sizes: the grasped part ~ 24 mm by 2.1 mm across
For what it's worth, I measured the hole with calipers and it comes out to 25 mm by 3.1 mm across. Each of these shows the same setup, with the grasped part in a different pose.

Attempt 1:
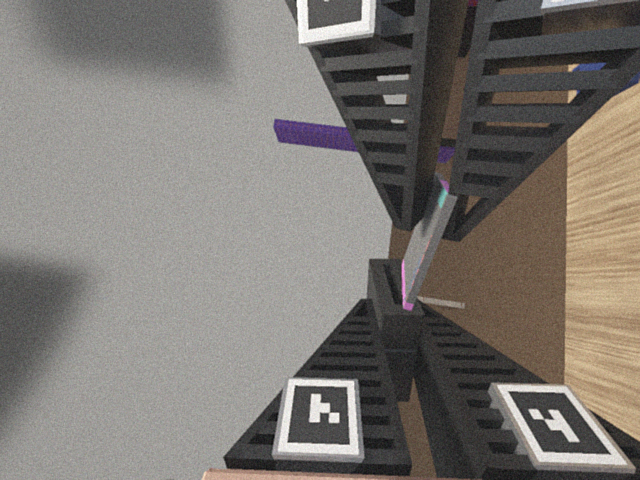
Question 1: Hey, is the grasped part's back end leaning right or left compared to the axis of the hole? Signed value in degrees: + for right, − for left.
10.8
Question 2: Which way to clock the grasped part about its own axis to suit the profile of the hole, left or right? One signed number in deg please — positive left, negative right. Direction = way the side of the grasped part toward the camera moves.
-11.2

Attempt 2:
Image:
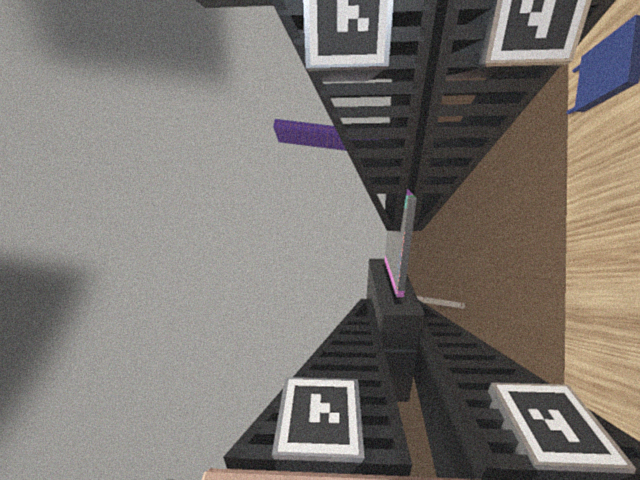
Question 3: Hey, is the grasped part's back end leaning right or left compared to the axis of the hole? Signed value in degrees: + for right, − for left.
0.0
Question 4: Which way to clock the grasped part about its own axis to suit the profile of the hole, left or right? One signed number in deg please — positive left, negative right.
0.0

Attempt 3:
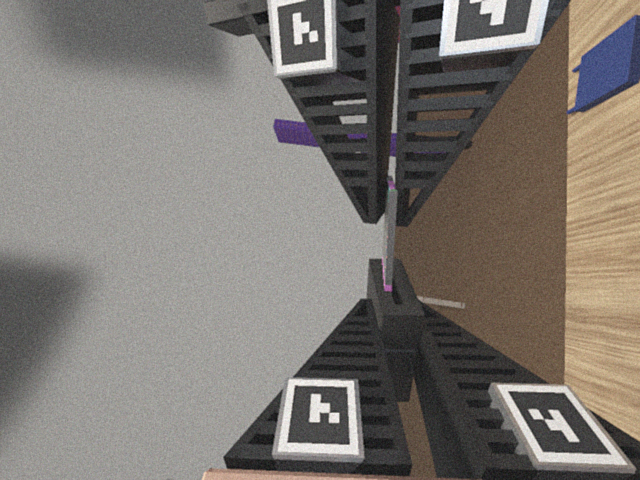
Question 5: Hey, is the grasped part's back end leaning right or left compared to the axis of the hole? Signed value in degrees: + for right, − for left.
-2.1
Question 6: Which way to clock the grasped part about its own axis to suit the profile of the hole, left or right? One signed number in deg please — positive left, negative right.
-7.0

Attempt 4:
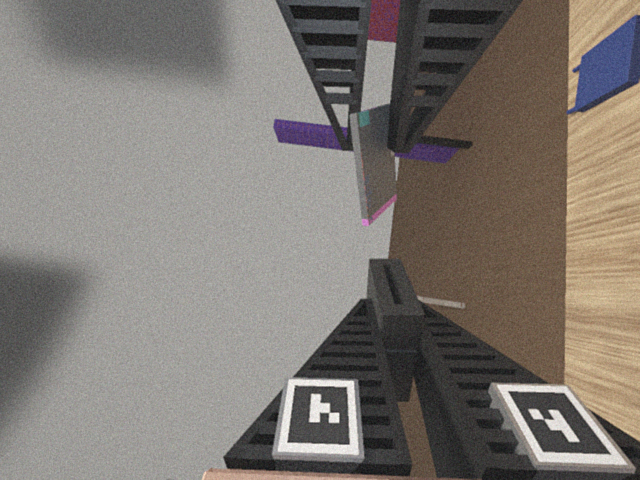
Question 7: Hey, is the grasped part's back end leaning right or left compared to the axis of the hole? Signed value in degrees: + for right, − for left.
-8.5
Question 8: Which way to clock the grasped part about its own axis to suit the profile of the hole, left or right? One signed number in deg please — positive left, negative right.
-31.6

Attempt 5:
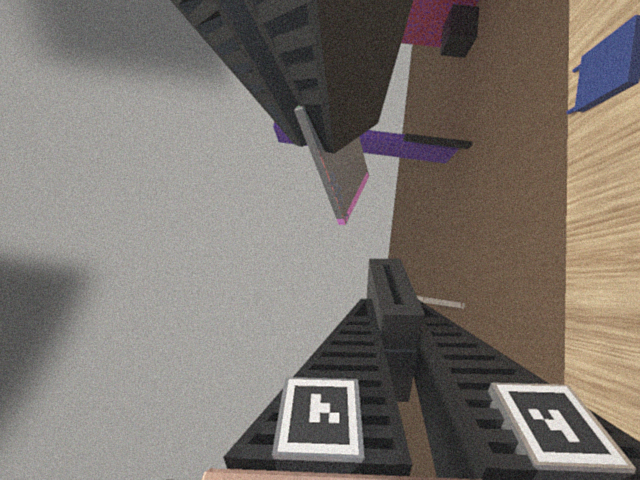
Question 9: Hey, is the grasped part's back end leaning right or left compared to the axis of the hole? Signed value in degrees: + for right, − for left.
-15.0
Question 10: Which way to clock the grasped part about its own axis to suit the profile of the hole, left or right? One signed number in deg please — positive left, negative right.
-23.7
